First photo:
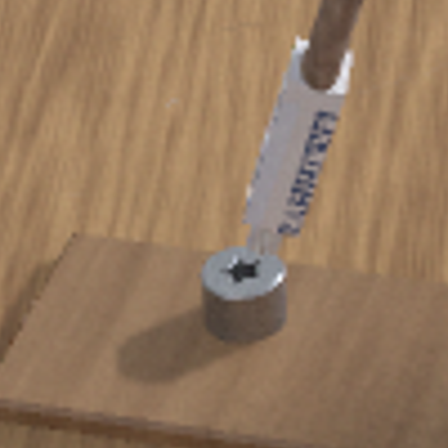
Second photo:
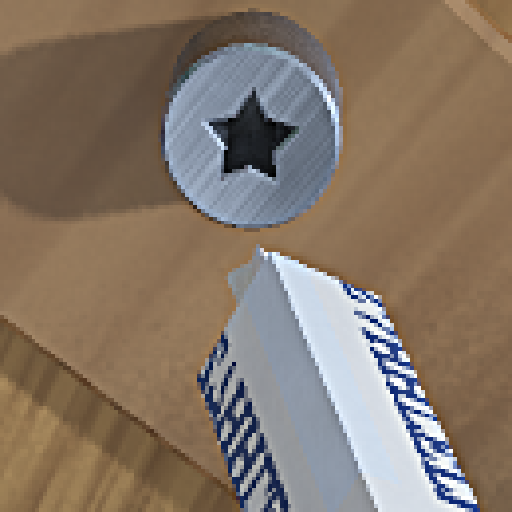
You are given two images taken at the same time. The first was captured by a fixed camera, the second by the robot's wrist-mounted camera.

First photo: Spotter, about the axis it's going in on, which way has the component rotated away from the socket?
Counterclockwise

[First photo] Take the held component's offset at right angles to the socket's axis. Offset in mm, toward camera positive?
6 mm

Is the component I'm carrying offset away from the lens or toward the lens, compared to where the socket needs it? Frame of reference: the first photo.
It's offset toward the lens.

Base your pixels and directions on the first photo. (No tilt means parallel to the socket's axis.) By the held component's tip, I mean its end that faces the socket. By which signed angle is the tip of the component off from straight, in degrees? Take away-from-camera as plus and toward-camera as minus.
+5°

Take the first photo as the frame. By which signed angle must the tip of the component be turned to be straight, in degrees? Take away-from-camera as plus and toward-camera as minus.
-5°

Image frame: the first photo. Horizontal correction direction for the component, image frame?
left

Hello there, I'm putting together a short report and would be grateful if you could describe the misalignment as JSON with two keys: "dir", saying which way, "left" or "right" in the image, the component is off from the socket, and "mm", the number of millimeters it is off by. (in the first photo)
{"dir": "right", "mm": 3}

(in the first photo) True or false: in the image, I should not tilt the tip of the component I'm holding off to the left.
True

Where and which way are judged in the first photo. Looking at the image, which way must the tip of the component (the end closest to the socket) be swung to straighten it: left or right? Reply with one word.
right
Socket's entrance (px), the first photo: (242,270)
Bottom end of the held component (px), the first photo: (261,248)
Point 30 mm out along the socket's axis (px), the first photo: (232,123)
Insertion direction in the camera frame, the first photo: [-0.01, 0.88, 0.48]
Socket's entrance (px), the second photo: (250,141)
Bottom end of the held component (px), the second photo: (261,273)
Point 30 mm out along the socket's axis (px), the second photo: (233,288)
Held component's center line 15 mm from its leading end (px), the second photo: (306,385)
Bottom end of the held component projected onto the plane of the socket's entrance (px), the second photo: (264,231)
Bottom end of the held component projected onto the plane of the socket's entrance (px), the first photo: (264,291)
